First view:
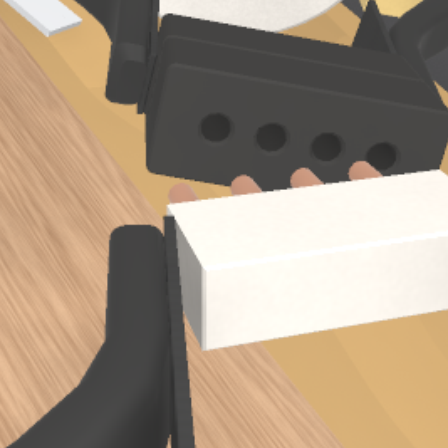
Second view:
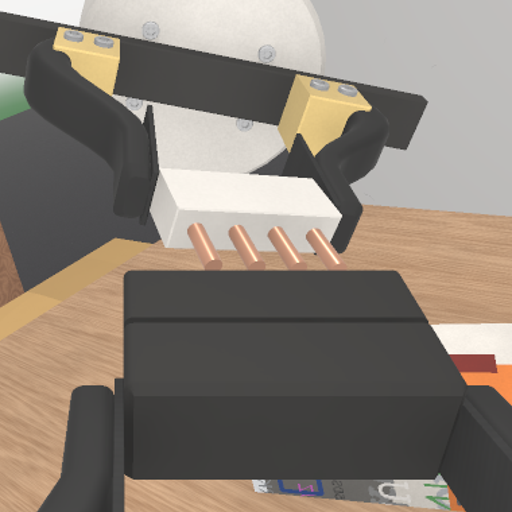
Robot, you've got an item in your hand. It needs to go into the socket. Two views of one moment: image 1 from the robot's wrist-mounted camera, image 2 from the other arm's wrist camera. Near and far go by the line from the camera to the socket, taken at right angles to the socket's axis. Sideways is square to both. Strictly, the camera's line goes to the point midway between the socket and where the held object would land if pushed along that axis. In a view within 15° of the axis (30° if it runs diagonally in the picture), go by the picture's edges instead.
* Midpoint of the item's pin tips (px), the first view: (272, 183)
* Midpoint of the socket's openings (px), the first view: (299, 144)
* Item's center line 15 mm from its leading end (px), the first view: (325, 243)
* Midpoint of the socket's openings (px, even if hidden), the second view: (256, 313)
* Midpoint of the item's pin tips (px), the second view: (278, 268)
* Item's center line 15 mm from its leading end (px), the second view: (246, 216)
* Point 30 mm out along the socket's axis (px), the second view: (229, 213)
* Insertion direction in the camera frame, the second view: [0.00, 0.48, -0.88]
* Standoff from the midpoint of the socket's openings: 12.4 mm
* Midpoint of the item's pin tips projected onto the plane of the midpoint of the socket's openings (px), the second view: (294, 315)
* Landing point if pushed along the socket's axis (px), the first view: (258, 139)
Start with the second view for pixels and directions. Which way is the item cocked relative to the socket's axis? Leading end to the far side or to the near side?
Far side
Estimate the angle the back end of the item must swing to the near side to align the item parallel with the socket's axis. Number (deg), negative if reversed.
-9
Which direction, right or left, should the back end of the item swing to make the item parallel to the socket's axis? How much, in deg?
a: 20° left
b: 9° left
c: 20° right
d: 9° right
d
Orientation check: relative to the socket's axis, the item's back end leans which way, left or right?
Left
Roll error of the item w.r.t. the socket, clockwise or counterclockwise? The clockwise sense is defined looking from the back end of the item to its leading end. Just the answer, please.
Counterclockwise
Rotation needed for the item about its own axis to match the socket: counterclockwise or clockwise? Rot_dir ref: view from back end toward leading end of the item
Clockwise
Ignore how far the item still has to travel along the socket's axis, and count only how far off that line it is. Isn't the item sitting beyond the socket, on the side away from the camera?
Yes
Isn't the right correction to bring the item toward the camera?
Yes
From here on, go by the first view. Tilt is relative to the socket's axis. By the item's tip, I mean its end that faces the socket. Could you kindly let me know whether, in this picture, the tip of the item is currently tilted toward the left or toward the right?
The tip is tilted toward the left.
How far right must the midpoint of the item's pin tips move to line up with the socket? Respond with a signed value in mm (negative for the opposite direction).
5.2
